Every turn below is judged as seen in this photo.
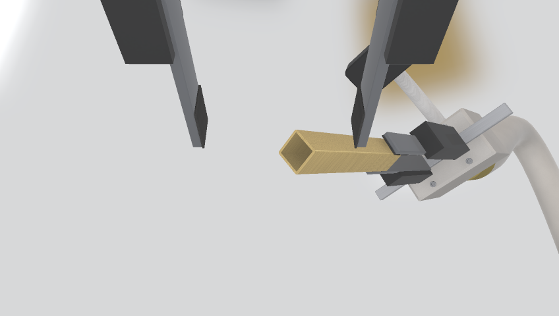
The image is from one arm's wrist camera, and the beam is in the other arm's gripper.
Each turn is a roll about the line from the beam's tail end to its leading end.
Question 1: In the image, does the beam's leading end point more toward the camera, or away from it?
toward
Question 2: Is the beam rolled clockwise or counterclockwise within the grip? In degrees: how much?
12 deg counterclockwise
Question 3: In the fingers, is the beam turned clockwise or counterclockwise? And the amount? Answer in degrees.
12 deg counterclockwise
